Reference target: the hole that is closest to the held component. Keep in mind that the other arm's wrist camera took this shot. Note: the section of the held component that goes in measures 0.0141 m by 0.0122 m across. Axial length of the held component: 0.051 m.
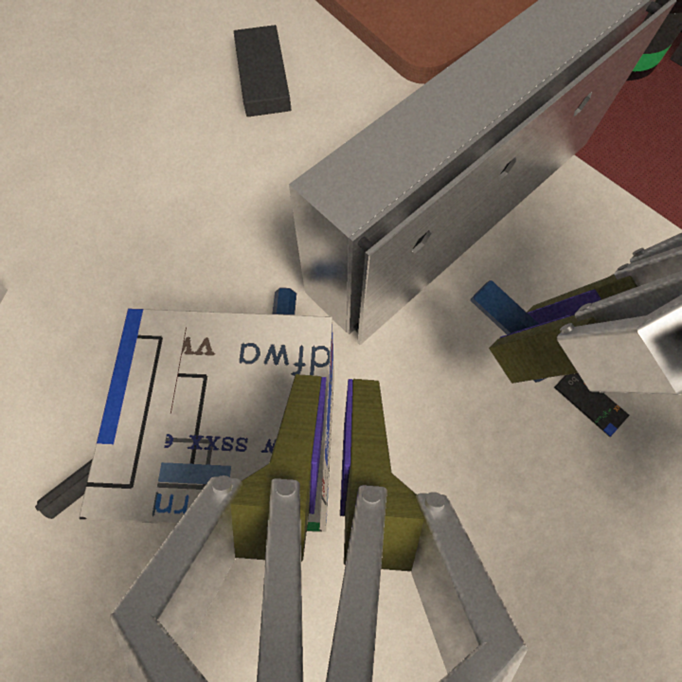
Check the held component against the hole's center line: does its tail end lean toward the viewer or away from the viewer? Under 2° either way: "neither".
Away
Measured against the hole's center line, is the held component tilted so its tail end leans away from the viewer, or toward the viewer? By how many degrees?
11° away
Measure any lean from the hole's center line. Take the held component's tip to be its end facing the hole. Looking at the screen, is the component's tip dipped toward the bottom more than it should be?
No
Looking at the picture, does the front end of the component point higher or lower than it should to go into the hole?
higher
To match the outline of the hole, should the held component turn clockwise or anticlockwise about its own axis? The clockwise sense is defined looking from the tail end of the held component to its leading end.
Anticlockwise
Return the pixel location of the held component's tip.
(479,289)
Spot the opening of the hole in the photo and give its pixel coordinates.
(421,242)
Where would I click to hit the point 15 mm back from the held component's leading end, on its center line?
(503,311)
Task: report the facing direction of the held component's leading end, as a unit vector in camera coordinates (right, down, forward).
[-0.72, -0.69, 0.08]
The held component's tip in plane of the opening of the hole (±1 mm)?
No
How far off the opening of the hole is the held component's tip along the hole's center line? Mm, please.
38 mm
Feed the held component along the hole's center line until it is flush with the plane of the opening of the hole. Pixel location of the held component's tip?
(421,240)
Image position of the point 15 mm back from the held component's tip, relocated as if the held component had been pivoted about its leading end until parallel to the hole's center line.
(504,310)
